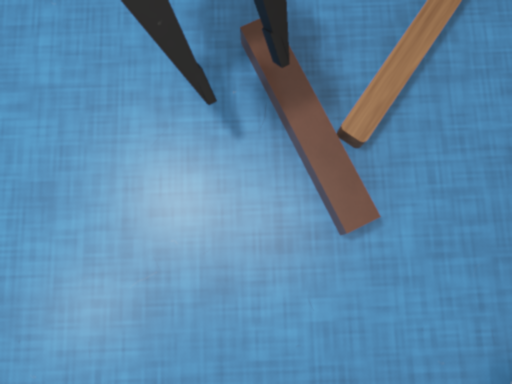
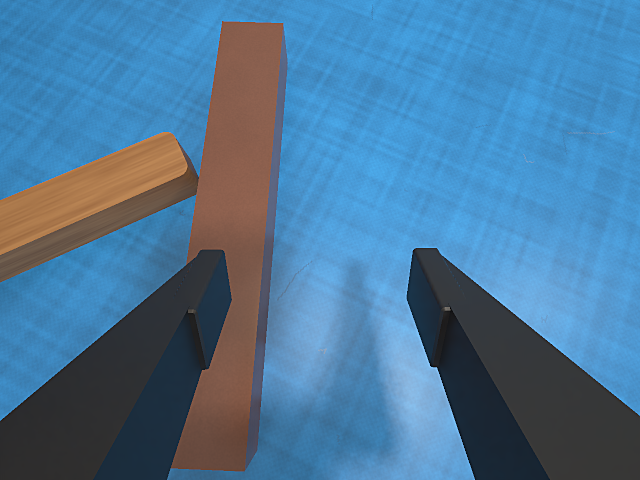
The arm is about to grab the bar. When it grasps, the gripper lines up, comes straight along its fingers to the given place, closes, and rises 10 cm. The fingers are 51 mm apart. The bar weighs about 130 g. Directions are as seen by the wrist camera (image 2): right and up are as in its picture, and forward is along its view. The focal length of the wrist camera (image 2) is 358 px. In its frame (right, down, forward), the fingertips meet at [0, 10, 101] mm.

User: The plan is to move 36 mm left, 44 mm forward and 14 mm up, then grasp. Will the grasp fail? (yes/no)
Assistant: no

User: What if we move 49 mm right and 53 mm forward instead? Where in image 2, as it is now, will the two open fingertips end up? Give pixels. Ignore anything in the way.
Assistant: [374, 263] and [492, 262]

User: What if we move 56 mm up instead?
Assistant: [228, 78] and [409, 77]

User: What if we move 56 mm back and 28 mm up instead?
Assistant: [117, 99] and [516, 96]

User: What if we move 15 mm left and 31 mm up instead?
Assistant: [175, 164] and [356, 163]

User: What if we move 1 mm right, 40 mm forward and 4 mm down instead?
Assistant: [255, 275] and [385, 274]

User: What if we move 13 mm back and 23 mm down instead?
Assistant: [215, 374] and [422, 372]

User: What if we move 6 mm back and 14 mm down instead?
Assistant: [222, 330] and [414, 328]

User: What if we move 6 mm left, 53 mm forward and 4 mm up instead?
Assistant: [246, 253] and [364, 252]
